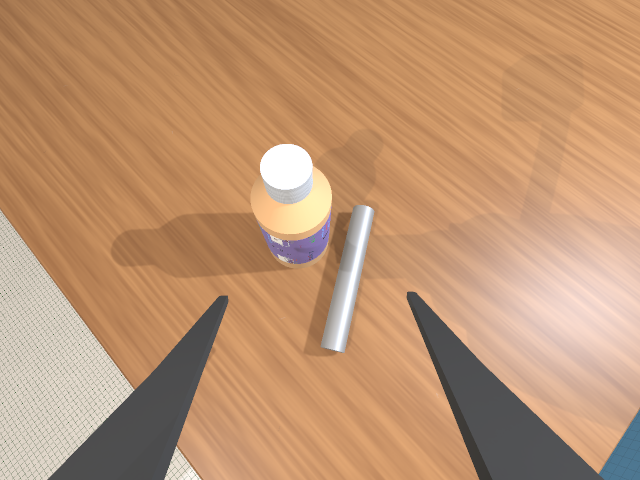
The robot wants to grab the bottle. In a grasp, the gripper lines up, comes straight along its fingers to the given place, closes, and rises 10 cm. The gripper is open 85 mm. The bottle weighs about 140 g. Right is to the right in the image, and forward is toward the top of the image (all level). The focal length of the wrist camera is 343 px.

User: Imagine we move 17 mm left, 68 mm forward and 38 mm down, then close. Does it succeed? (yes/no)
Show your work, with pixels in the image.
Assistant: Open fingertips: [224, 203] and [356, 200]
Their height above the table: 77 mm
Way in: clear.
The fingers overlap it by 23 mm from their tips.
Width at the pads: 50 mm
Once gripped, the pads press on it head-on.
Weight: about 140 g
Center of mass: [294, 216]
The pads can hold that.
Answer: yes

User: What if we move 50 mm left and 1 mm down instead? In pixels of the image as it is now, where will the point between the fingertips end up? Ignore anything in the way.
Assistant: [214, 296]

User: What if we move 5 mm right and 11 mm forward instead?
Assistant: [329, 273]

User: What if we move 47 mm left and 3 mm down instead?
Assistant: [220, 297]

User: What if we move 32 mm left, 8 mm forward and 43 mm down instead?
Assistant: [265, 296]

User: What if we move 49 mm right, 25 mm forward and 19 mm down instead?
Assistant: [406, 257]

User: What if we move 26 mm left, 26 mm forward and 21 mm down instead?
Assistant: [270, 256]

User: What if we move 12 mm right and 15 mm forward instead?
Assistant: [342, 266]
